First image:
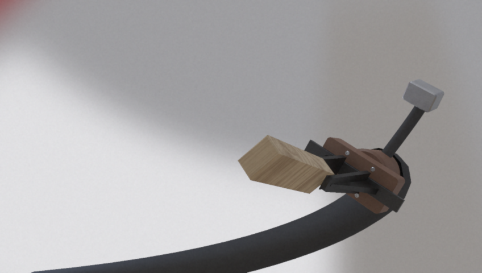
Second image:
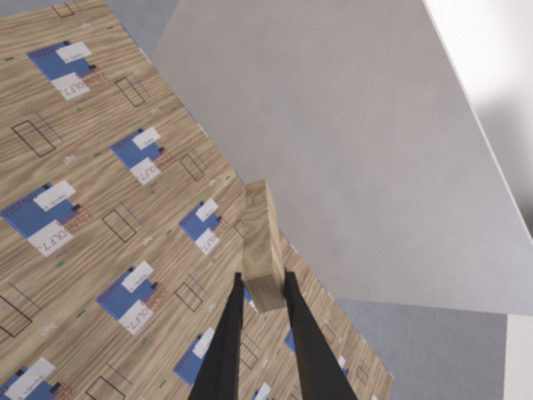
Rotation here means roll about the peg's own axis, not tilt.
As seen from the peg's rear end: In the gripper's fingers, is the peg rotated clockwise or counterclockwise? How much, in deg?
counterclockwise, 19°
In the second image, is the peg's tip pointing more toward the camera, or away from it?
away
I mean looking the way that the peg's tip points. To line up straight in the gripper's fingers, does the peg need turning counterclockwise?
no
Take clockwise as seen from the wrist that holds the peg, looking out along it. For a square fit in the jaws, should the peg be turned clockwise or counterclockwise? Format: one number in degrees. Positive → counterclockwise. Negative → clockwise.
-19
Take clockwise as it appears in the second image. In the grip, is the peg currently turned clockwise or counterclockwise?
counterclockwise
